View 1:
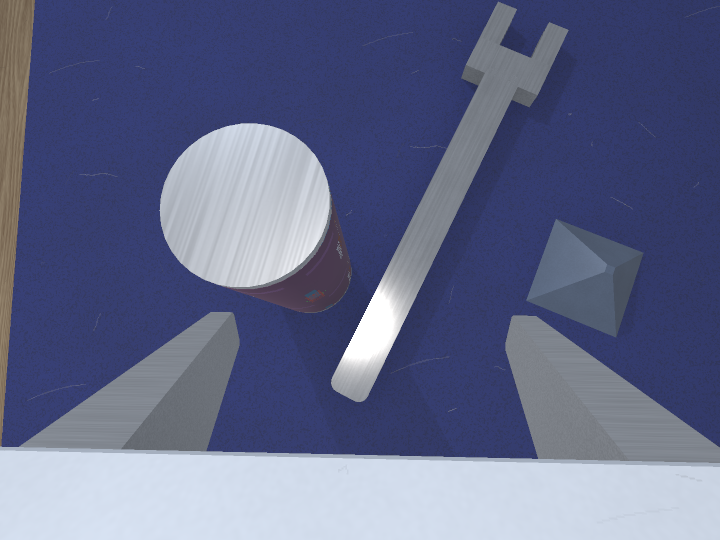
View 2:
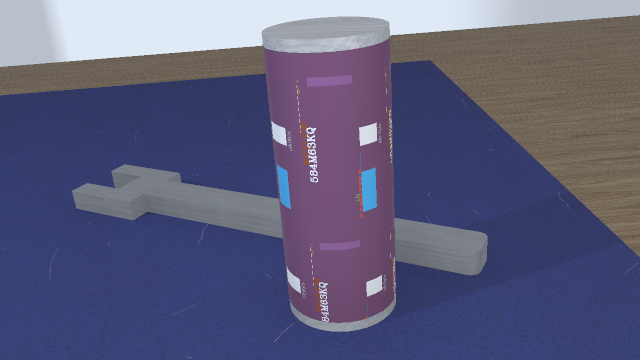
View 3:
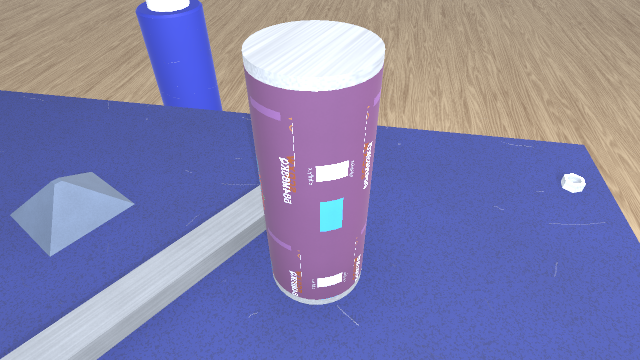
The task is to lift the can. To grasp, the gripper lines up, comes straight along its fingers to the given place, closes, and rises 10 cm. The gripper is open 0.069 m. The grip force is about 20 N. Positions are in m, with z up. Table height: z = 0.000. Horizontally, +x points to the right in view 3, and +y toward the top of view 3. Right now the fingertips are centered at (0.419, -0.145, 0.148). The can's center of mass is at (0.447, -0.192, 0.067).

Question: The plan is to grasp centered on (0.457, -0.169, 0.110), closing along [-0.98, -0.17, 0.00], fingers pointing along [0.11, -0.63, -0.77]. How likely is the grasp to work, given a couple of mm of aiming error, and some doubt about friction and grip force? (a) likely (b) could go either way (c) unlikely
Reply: c
